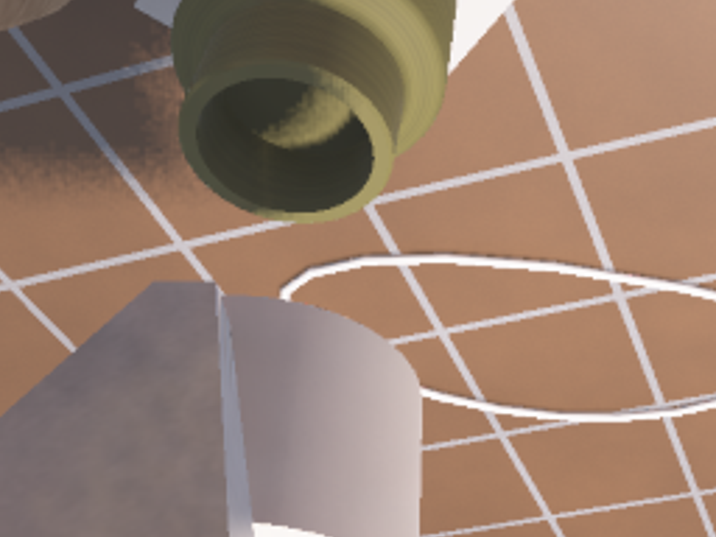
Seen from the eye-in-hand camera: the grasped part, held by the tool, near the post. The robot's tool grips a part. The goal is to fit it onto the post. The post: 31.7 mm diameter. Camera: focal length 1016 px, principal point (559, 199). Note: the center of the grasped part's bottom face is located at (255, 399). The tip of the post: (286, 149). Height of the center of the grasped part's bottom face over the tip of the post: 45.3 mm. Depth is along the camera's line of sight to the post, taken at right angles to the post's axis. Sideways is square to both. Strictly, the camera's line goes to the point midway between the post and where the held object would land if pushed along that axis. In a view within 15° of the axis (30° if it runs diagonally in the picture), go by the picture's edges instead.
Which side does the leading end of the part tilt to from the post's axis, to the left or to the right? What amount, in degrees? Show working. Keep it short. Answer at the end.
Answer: Leading end at (255, 399)
10 mm back along its center line: (242, 477)
If it were straight, that would be at (235, 474)
The difference has a component of 8.0 px to the right
At about 9.49 px/mm, that's 8.0 / 9.49 = 0.8 mm
Its tail end leans asin(0.8 / 10) = 5° that way, so its leading end points to the left
Answer: 5° left
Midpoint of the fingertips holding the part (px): (248, 446)
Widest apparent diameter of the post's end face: 212 px
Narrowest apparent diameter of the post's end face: 152 px
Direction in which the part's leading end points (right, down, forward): [-0.07, -0.71, 0.70]
